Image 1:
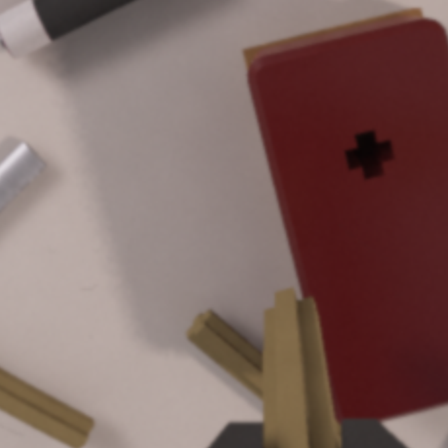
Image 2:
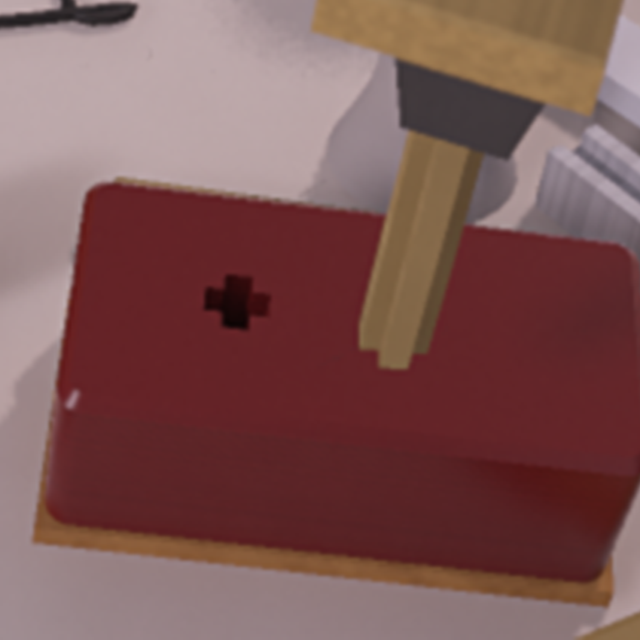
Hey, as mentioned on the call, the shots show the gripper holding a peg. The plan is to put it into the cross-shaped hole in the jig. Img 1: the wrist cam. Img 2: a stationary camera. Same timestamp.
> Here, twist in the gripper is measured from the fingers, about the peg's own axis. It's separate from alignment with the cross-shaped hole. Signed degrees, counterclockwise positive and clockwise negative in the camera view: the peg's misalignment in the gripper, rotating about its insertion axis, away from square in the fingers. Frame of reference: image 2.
15.5°

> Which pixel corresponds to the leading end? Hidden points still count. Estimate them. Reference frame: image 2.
(392, 342)

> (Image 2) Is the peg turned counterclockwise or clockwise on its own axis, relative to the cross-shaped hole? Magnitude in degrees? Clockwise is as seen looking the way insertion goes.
2.2 degrees counterclockwise

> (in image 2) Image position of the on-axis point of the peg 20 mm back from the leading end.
(418, 244)

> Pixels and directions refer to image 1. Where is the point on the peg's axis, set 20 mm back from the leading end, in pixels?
(294, 359)

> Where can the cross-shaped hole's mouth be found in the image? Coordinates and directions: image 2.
(237, 301)

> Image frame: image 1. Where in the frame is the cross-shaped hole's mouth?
(369, 154)

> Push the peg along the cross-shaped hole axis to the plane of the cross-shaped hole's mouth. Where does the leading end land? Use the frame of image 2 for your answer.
(364, 444)

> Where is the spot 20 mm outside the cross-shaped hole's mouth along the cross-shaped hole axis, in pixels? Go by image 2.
(254, 212)

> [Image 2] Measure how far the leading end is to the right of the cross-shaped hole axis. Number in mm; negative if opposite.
+21.1

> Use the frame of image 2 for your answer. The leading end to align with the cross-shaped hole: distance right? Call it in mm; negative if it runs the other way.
-21.1

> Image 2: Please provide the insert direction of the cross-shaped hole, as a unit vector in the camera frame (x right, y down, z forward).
[-0.14, 0.71, 0.69]

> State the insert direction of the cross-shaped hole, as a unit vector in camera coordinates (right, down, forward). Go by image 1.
[-0.06, -0.16, 0.99]

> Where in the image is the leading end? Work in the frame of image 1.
(290, 310)

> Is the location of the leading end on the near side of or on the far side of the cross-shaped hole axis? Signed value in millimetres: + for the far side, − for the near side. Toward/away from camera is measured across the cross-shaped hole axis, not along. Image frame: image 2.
-17.7

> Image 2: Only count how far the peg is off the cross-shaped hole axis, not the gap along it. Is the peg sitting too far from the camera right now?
No

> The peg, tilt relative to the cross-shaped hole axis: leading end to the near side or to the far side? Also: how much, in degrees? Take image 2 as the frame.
0.7 degrees to the near side

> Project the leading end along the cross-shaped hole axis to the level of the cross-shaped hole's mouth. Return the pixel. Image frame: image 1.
(289, 268)

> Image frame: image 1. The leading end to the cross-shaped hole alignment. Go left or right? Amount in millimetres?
15.7 mm right

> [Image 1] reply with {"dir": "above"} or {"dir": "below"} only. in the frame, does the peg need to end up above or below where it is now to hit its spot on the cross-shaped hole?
{"dir": "above"}

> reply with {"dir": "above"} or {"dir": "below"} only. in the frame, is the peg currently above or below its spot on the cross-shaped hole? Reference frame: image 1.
{"dir": "below"}
